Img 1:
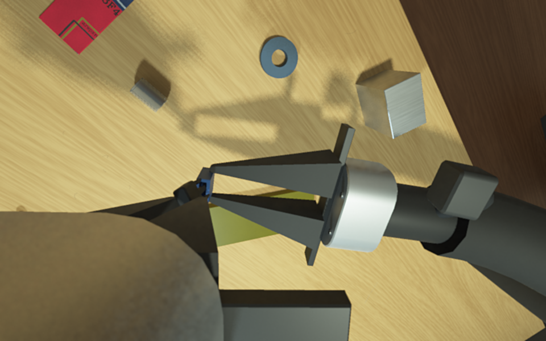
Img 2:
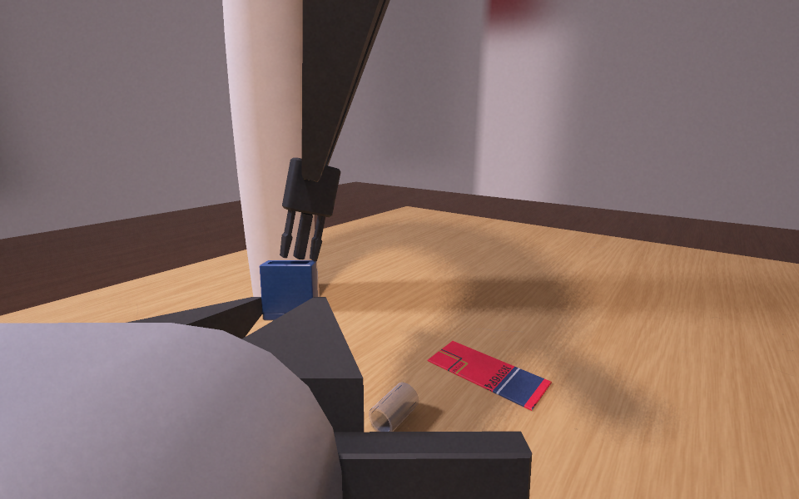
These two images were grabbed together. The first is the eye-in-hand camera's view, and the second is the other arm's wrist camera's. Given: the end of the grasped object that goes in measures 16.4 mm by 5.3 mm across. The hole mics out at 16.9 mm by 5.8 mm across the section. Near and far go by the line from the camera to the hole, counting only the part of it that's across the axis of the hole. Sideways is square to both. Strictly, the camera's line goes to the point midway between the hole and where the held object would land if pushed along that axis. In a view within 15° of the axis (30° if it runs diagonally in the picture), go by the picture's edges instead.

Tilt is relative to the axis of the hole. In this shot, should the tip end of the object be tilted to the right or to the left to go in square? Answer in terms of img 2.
It should be tilted to the right.

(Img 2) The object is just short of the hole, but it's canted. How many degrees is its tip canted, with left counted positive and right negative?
+13°

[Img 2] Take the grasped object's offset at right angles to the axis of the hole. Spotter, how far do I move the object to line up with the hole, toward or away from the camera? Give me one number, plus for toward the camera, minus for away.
-1.3 mm

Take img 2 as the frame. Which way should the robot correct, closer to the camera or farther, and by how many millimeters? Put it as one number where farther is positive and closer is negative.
+1.3 mm

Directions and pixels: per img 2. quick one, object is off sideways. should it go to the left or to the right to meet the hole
to the left

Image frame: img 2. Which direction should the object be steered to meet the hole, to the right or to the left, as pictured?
It should be steered to the left.

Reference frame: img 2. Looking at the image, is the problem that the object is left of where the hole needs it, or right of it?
It's right of it.
